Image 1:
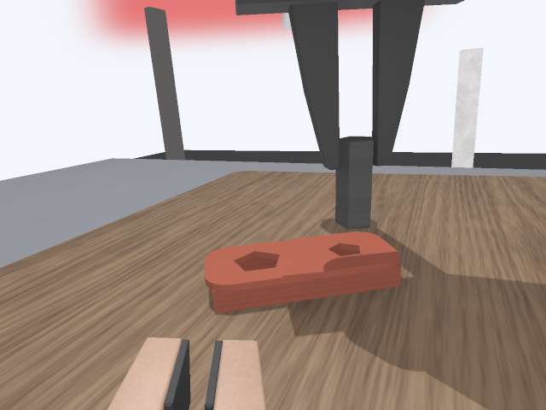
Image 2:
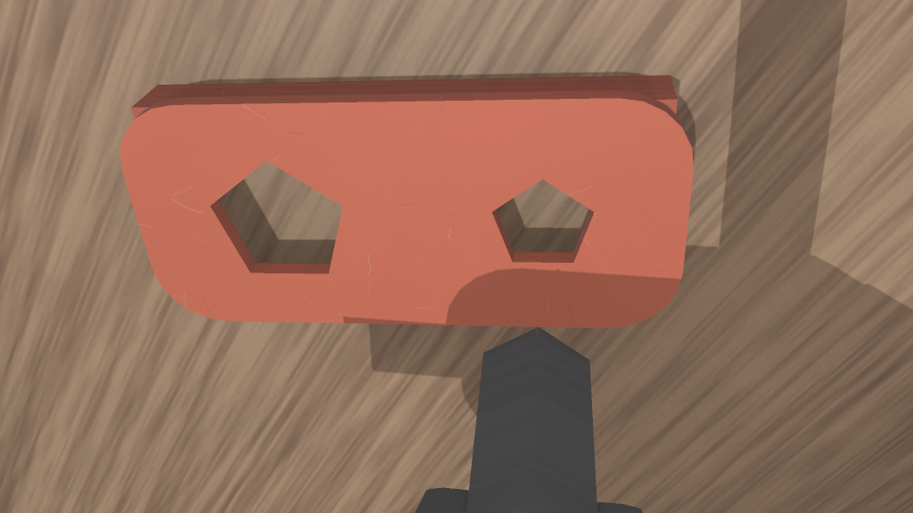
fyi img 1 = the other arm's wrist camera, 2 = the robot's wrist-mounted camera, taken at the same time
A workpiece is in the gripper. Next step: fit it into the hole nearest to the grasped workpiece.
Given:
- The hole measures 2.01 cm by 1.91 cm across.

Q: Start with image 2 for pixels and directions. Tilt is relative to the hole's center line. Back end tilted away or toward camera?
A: away
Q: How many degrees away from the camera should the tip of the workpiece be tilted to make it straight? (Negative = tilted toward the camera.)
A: 3°
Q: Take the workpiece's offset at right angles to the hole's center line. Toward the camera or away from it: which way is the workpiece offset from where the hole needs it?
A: Away
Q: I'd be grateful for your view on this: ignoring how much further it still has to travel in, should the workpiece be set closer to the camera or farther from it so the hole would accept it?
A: closer
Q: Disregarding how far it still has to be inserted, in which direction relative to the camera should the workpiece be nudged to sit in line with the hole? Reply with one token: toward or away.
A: toward
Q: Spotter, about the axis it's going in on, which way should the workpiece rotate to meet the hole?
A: Counterclockwise
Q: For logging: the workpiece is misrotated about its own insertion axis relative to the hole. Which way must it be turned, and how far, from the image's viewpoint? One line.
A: counterclockwise 4 degrees
